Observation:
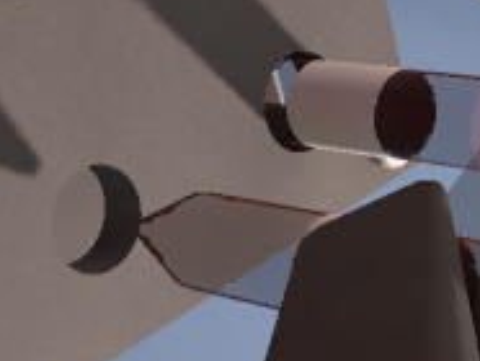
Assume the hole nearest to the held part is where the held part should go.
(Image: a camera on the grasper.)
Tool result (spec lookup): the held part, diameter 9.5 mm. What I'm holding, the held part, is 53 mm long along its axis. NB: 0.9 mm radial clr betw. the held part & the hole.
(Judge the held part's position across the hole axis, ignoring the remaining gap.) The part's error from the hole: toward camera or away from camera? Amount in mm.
Away from camera, 0.6 mm.
